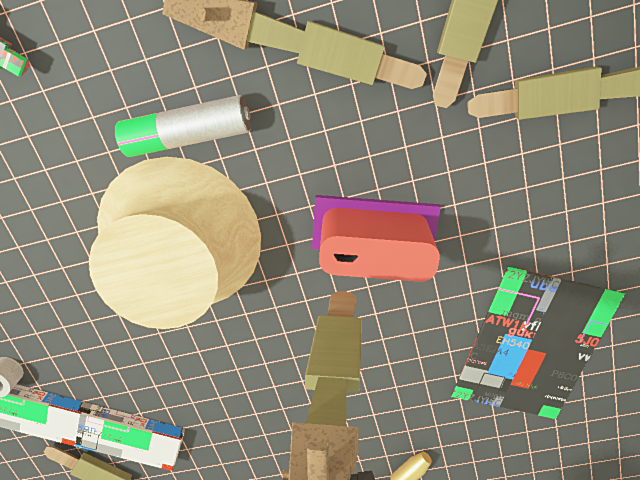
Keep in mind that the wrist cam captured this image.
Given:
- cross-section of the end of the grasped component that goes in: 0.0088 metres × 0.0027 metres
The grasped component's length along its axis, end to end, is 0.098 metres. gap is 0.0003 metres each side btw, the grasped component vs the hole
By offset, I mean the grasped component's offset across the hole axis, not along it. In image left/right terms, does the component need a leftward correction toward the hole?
No

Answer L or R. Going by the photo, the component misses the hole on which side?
L

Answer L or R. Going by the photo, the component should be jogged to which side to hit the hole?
R

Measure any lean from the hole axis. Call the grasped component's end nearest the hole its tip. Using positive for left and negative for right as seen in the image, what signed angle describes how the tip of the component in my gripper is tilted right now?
-4°

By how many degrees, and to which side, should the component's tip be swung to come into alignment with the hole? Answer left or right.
4 degrees, left

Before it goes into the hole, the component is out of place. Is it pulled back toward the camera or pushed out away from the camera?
Pushed out

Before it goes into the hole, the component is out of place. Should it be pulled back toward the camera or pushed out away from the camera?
Pulled back

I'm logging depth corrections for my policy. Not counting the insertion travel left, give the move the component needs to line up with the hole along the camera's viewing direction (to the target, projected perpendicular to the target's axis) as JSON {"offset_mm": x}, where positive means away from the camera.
{"offset_mm": -6.5}

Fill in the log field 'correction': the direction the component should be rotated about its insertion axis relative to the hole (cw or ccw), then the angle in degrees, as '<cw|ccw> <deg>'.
cw 4
